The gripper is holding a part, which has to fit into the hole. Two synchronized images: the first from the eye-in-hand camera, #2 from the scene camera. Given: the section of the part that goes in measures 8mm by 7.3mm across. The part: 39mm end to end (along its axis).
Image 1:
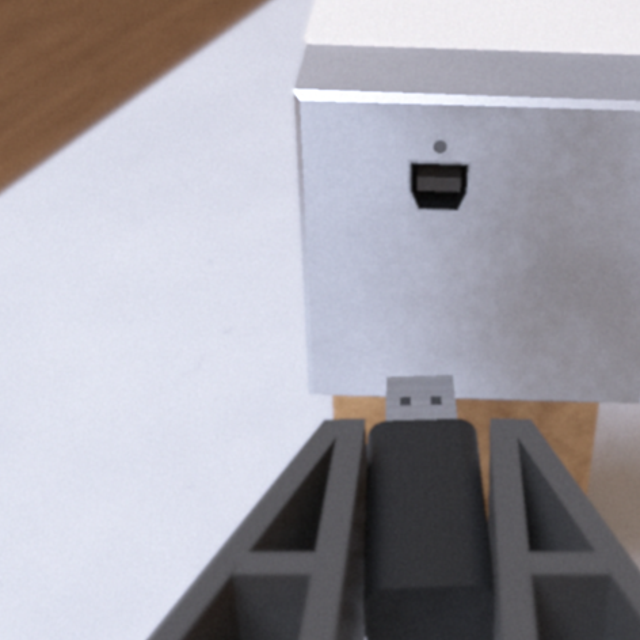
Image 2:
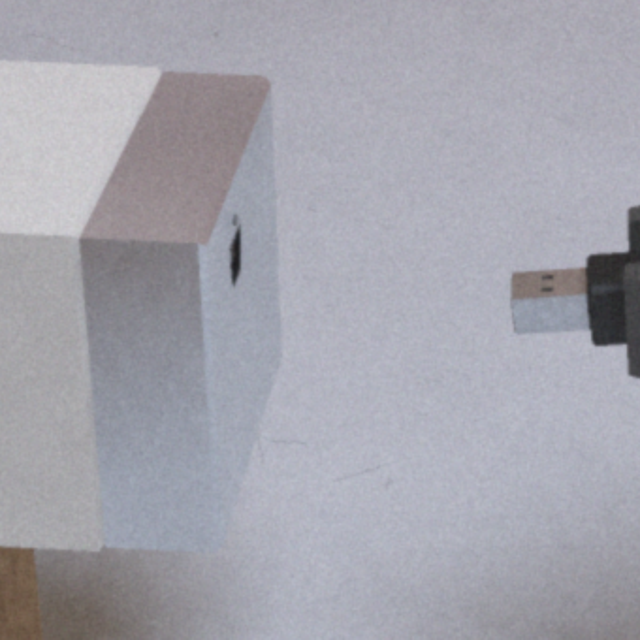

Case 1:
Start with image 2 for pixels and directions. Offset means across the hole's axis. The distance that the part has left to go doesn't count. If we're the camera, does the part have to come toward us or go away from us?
toward us

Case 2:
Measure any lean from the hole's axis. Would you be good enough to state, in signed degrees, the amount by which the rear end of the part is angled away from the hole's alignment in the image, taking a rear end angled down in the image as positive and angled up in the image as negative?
-7°

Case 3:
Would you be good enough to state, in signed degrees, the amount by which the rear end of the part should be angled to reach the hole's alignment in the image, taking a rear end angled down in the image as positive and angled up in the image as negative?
+7°

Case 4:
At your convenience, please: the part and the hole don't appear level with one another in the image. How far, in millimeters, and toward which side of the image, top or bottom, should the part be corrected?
Toward the top, 6 mm
